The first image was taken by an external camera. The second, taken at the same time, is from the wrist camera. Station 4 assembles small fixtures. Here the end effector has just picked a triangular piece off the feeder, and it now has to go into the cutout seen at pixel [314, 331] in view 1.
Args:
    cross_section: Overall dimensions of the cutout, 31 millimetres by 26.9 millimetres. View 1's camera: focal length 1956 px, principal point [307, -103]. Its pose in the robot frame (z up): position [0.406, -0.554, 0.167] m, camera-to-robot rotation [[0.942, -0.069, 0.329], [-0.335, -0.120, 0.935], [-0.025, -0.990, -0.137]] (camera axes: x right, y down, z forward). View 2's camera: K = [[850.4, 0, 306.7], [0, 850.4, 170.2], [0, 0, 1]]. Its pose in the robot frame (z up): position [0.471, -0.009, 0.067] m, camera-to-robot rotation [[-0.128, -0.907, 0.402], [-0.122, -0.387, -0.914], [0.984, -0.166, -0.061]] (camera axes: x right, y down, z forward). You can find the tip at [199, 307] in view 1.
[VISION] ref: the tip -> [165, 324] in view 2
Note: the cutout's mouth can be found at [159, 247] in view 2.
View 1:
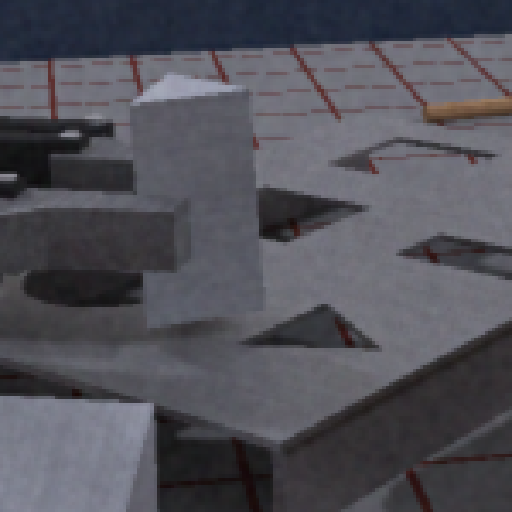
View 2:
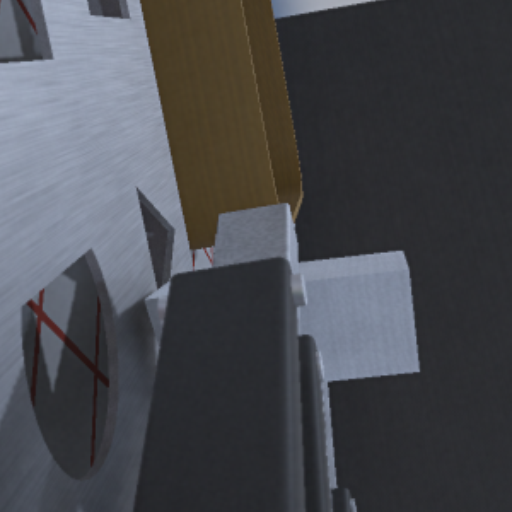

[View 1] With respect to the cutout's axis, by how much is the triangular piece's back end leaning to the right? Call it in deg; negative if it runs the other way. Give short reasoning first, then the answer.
Tip at [199, 307]
30 mm back along its center line: [188, 171]
If it were straight, that would be at [194, 170]
The difference has a component of 5.8 px to the left
At about 4.78 px/mm, that's 5.8 / 4.78 = 1.2 mm
Its back end leans asin(1.2 / 30) = 2° that way, so its tip points to the right
=> -2

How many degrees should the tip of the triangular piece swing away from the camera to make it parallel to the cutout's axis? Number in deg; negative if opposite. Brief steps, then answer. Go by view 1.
If it were straight, the triangular piece would be seen about 70° from end-on
It's seen about 69° from end-on
Its back end leans 70 - 69 = 1° nearer to the camera, so its tip points further from the camera
=> -1

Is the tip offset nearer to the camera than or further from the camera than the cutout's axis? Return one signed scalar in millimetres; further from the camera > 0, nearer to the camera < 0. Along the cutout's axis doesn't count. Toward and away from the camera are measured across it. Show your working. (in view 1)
View 1: tip at [199, 307], cutout at [314, 331]
View 2: tip at [165, 324], cutout at [159, 247]
Let g be the gap along the axis, d the offset away from view 1's camera, and s the offset to the right in view 1
s ≈ -24.0 mm
In view 1 it looks 5.6 mm out along the axis: 0.94 g + 0.35 d + 0.01 s = 5.6
In view 2 it looks 15.0 mm across the axis (down is positive): -0.61 d - 0.79 s = 15.0
Solving: g = 3.8 mm, d = 6.5 mm
=> 6.5

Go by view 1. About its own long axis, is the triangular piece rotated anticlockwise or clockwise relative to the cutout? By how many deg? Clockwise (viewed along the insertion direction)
23° anticlockwise
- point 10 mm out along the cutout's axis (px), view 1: [313, 285]
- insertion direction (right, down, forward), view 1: [0.03, 0.99, 0.14]
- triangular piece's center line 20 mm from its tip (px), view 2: [266, 312]
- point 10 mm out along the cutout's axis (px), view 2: [204, 240]
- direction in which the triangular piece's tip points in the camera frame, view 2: [-0.99, 0.12, 0.07]
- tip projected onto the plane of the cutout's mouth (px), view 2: [146, 327]
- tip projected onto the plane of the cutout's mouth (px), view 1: [200, 325]
